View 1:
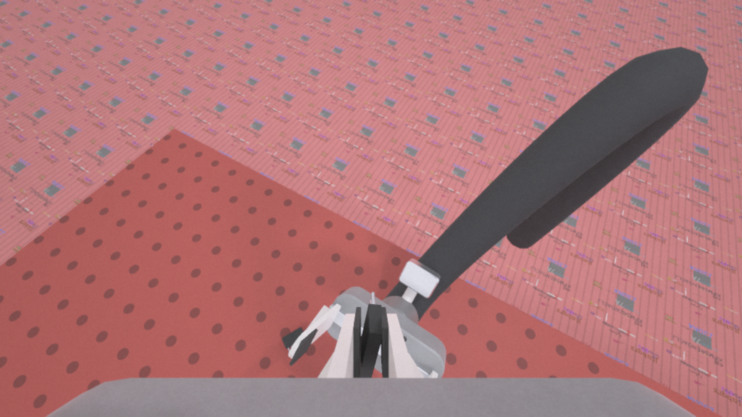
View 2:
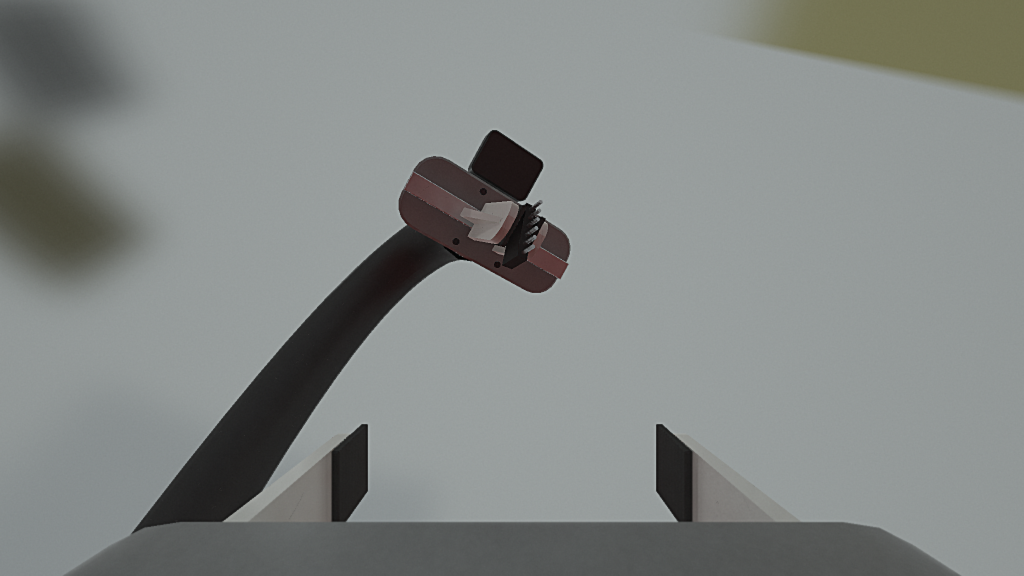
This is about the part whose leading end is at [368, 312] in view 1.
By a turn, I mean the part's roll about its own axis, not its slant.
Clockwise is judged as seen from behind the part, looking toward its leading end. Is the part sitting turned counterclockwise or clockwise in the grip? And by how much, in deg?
10 deg clockwise

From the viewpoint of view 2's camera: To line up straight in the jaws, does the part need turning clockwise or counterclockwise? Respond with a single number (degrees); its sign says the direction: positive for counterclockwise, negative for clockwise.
-10

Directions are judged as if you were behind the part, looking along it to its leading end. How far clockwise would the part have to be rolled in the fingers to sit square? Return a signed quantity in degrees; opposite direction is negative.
-10
